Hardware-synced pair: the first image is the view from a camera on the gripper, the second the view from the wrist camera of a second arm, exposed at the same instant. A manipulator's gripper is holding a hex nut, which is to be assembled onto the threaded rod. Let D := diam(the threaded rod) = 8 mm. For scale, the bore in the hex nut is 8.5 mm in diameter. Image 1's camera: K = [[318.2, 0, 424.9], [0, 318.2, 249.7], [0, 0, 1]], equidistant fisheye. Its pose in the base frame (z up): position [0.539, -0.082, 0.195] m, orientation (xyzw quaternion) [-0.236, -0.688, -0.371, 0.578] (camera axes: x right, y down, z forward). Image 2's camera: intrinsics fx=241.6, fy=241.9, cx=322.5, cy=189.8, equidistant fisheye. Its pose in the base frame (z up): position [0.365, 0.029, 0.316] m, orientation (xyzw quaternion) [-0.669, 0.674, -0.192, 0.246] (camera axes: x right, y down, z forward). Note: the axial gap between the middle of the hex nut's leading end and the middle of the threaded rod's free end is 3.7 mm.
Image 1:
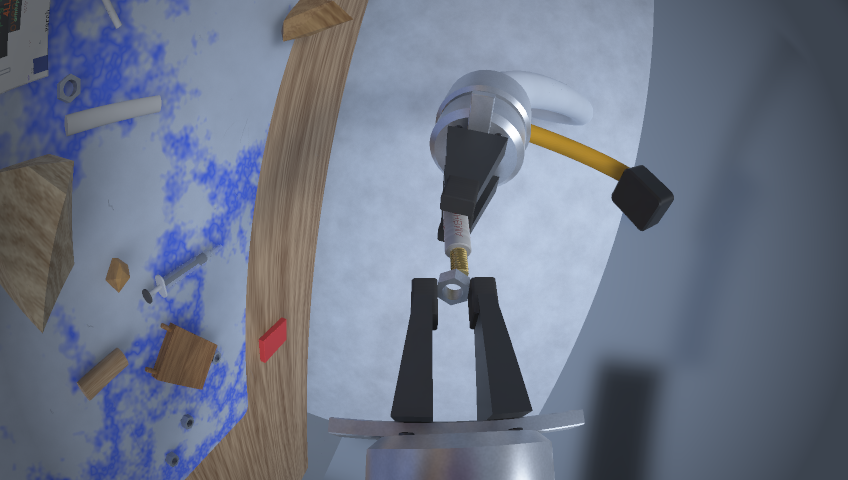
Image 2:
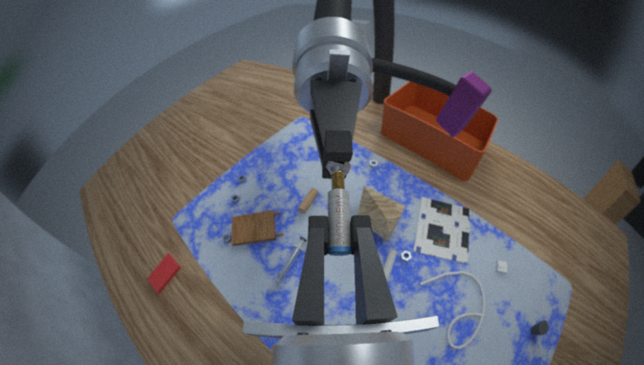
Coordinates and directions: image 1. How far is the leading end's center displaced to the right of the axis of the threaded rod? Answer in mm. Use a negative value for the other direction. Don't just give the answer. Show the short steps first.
Leading end at (454, 282), threaded rod at (459, 274)
Gap along the axis ≈ 3.7 mm
Pushed straight on, it lands at (453, 274)
Its miss has a component of 6.1 px left
Scale that way ≈ 2.3 px/mm
Offset = 6.1 / 2.3 = 2.7 mm
Final answer: -2.7
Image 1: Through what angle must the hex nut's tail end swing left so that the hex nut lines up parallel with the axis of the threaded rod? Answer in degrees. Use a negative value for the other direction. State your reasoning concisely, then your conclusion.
Leading end at (454, 282)
10 mm back along its center line: (451, 297)
If it were straight, that would be at (455, 302)
The difference has a component of 3.1 px left
At about 2.46 px/mm, that's 3.1 / 2.46 = 1.3 mm
Its tail end leans asin(1.3 / 10) = 7° that way, so its leading end points right
Final answer: -7
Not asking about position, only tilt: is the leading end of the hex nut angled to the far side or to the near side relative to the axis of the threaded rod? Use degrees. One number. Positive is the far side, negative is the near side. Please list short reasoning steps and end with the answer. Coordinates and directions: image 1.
Leading end at (454, 282)
10 mm back along its center line: (451, 297)
If it were straight, that would be at (455, 302)
The difference has a component of 4.2 px to the near side
At about 1.19 px/mm, that's 4.2 / 1.19 = 3.5 mm
Its tail end leans asin(3.5 / 10) = 20° that way, so its leading end points to the far side
Final answer: 20
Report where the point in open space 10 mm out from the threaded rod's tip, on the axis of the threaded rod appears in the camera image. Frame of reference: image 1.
(461, 294)
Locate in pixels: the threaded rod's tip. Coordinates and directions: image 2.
(337, 173)
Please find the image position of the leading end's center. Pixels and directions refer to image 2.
(337, 170)
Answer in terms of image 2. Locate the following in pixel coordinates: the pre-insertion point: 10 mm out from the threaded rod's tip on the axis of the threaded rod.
(337, 159)
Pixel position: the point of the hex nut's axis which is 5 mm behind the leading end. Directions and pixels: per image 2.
(339, 164)
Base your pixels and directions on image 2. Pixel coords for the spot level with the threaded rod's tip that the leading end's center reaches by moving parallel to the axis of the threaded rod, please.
(337, 175)
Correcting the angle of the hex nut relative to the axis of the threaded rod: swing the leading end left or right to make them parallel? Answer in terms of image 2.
Right
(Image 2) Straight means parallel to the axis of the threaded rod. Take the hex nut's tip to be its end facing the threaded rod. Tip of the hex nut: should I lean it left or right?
Right.
